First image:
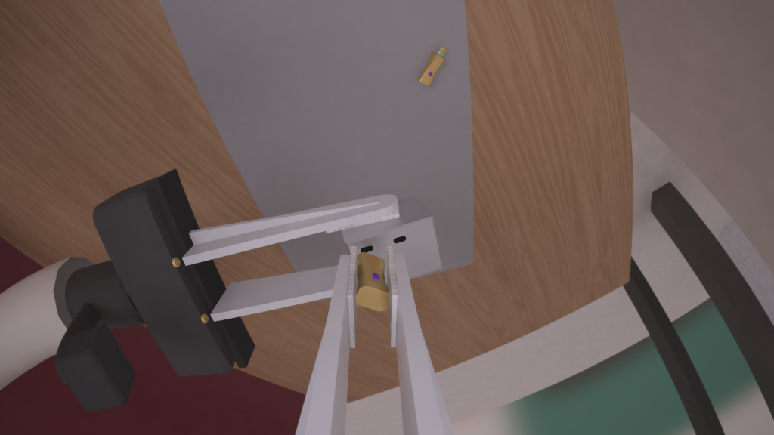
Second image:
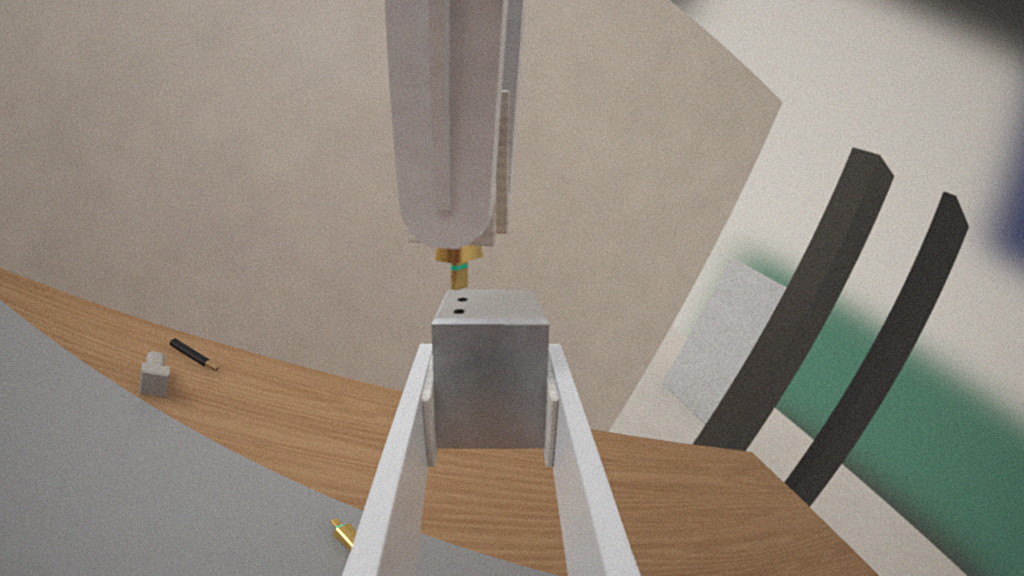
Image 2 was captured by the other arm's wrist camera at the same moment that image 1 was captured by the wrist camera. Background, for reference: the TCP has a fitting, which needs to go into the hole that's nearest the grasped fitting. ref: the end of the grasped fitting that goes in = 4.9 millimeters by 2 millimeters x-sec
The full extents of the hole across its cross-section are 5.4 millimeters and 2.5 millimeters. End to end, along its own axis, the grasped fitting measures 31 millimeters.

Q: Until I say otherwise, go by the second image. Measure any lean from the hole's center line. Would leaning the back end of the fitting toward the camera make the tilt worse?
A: Yes
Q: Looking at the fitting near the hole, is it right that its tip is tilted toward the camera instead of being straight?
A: No
